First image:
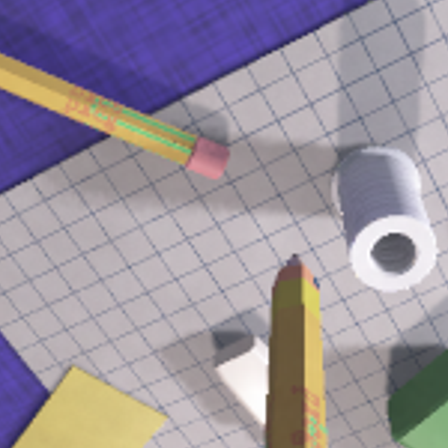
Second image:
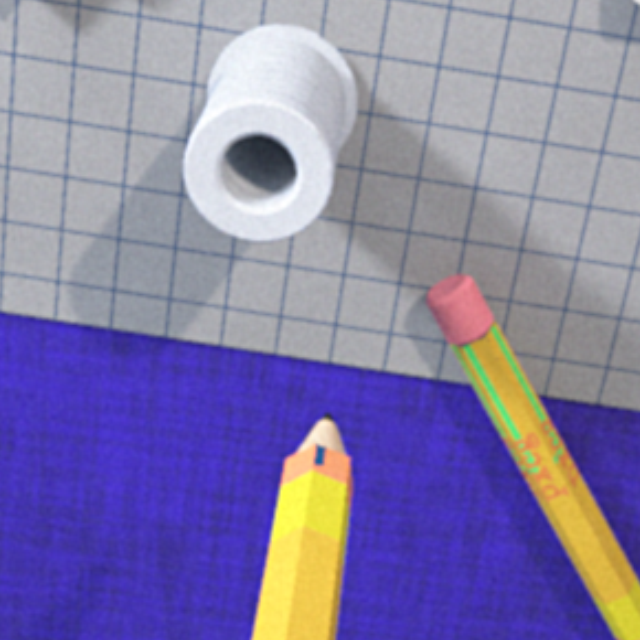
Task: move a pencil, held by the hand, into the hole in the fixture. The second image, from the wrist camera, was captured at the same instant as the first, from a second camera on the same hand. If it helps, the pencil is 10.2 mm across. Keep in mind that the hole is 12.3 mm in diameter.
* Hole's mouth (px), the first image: [393, 254]
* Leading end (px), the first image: [295, 255]
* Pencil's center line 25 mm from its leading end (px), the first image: [295, 307]
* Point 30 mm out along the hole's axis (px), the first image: [409, 317]
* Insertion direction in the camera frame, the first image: [-0.04, -0.36, 0.93]
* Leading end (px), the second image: [328, 415]
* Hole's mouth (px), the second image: [258, 173]
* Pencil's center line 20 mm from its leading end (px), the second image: [316, 497]
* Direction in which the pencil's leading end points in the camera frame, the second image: [0.03, -0.48, 0.88]
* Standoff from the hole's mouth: 26.2 mm
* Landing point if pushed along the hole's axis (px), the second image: [338, 338]
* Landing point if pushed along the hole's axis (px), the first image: [291, 203]
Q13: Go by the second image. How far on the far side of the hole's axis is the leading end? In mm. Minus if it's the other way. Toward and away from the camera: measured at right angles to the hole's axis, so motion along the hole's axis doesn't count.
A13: 25.4
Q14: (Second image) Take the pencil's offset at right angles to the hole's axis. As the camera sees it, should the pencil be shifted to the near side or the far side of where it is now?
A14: the near side
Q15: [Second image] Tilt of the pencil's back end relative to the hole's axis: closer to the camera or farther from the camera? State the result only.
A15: Farther
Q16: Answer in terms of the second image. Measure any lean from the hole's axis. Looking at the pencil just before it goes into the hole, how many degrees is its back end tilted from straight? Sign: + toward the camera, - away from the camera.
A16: -5°
